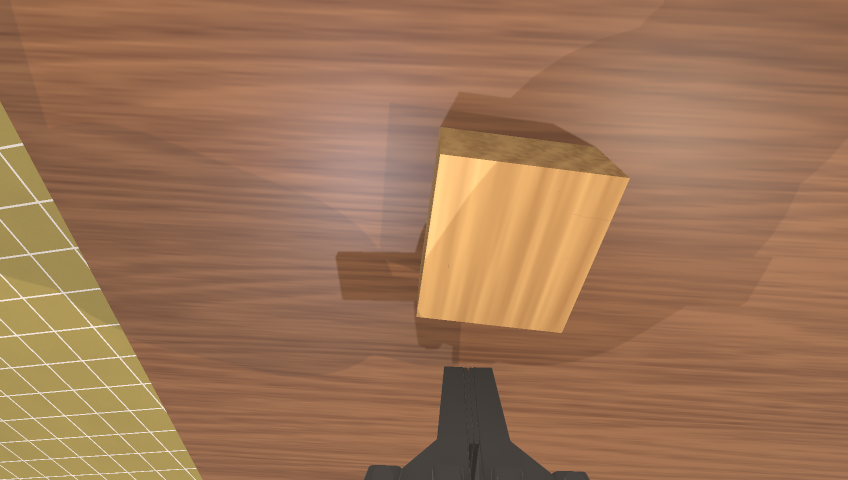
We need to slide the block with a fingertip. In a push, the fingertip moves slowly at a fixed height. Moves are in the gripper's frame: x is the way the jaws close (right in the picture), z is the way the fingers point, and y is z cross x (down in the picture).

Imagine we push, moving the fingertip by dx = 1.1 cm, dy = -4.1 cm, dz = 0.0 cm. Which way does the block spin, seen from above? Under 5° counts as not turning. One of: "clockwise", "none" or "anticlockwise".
anticlockwise
